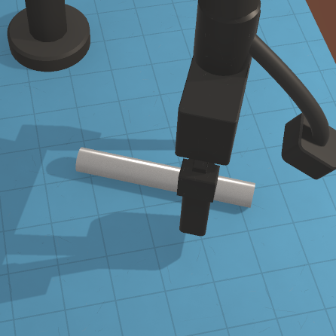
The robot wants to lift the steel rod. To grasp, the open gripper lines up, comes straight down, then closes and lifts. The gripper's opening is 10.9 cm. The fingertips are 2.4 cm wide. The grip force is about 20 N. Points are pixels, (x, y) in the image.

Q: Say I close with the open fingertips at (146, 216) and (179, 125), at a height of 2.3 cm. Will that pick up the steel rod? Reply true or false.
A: false
